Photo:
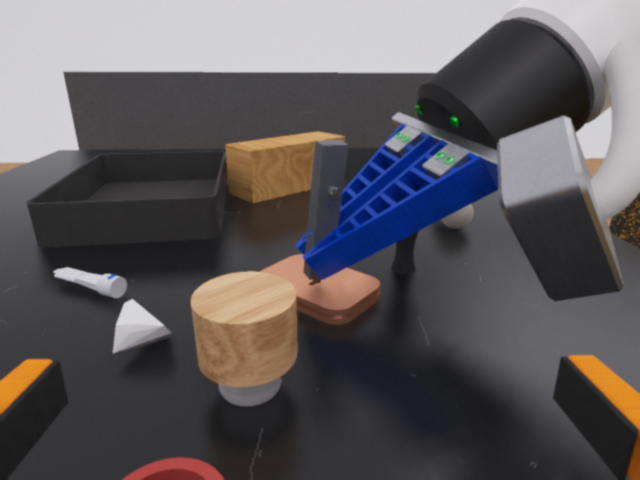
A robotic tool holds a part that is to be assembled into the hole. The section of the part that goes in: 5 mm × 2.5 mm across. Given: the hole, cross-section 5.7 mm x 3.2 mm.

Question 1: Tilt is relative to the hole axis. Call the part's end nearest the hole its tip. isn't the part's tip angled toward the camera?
no

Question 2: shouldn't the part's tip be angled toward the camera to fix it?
yes

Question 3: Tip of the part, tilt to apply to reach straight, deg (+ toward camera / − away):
4°

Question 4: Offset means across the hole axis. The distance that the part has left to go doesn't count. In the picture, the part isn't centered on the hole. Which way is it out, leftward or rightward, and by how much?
Rightward, 2 mm

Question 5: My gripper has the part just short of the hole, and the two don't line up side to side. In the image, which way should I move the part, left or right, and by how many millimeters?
Left, 2 mm

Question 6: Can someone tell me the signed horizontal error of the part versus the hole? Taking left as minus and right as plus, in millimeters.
+2 mm

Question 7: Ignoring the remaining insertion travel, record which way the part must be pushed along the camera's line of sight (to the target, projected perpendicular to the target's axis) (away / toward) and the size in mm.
Away, 2 mm

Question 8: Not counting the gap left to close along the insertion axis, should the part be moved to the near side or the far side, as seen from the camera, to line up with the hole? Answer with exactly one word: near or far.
far

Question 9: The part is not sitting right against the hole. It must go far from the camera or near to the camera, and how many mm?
Far from the camera, by 2 mm.

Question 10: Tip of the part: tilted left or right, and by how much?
Left by 5°

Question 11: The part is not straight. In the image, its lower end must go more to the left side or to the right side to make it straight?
right

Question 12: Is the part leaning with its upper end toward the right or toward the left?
Its upper end is leaning toward the right.
